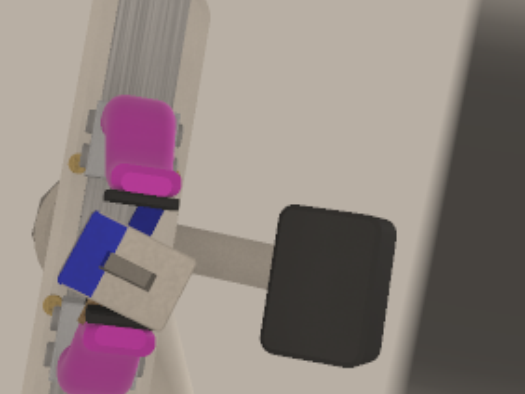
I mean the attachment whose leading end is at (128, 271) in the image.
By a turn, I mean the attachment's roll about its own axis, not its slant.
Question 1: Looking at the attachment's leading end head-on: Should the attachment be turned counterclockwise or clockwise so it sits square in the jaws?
Counterclockwise

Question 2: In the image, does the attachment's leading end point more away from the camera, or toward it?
Toward

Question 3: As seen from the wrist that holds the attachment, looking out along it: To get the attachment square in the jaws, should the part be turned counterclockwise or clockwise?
Clockwise

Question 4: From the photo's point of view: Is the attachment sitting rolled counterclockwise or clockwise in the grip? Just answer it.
Clockwise

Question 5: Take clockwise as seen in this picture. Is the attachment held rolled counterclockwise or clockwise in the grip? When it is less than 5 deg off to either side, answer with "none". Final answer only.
Clockwise
